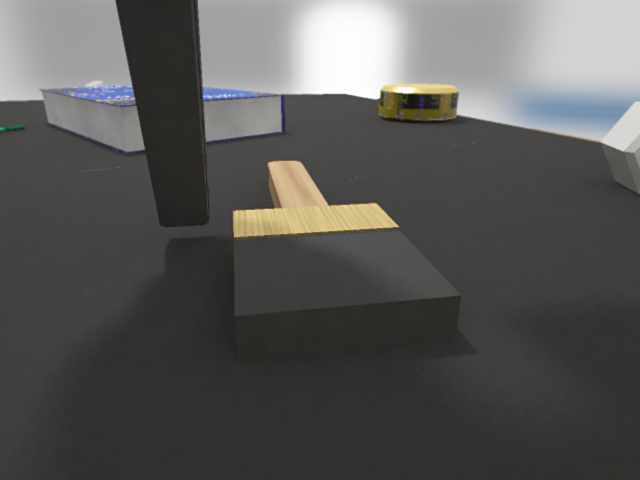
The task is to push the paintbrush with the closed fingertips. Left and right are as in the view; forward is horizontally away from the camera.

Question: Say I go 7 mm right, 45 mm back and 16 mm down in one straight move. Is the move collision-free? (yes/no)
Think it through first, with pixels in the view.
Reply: Path of the gripper's tip: (186, 220) to (172, 321)
Height above the table: 8 mm to -8 mm
After 24 mm, a finger hits the table at (204, 265).
Answer: no
